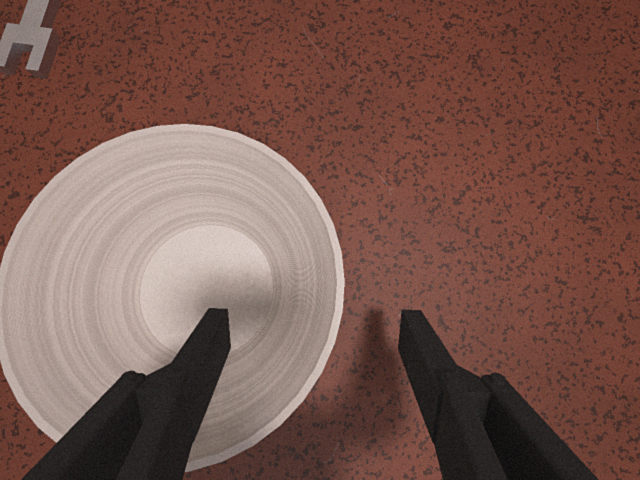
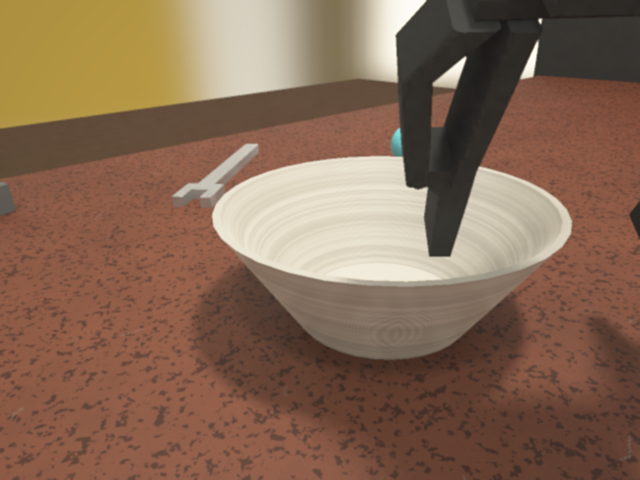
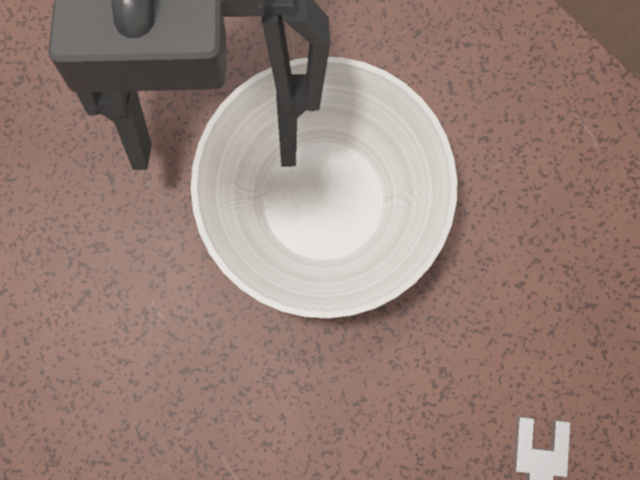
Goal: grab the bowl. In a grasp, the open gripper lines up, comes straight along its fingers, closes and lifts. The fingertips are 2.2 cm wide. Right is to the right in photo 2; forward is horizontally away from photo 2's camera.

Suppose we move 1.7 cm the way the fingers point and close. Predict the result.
It swings in the fingers, since they grip too far from its center of mass.
